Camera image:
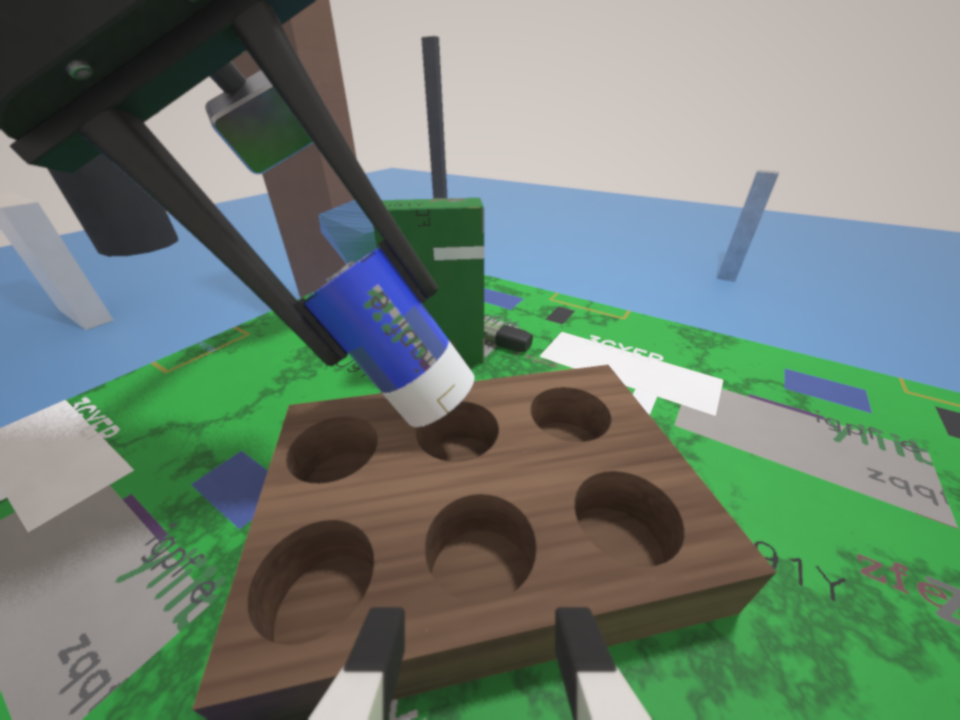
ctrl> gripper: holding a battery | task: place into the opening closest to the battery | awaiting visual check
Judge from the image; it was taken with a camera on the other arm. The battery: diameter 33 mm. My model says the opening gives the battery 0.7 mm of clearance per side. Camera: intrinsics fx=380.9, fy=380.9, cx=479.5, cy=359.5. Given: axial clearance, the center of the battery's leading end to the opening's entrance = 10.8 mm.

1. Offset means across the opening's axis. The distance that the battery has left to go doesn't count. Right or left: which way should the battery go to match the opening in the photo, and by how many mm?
Right, 5.8 mm
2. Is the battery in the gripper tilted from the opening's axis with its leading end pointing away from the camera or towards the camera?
Towards
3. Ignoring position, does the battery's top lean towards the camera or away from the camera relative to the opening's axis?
Away
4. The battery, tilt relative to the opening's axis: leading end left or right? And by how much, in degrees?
Right, 31°
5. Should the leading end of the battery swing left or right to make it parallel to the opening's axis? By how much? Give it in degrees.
Left, 31°
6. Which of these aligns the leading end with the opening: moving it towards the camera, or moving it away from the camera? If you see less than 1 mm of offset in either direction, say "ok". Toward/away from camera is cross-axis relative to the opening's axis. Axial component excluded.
Towards
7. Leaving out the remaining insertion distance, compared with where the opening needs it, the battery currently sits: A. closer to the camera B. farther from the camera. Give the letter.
B
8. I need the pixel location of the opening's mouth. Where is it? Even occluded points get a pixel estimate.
(457, 428)
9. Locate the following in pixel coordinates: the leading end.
(441, 398)
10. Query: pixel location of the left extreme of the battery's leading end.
(408, 418)
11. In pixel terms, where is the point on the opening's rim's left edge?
(415, 432)
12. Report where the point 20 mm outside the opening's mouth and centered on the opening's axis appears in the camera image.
(455, 391)
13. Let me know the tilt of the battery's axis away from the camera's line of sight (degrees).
68°
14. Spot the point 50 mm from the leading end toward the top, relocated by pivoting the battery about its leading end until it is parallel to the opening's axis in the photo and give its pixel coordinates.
(431, 285)
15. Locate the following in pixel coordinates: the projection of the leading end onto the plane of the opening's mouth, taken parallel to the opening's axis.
(442, 417)
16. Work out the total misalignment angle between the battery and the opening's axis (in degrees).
34°
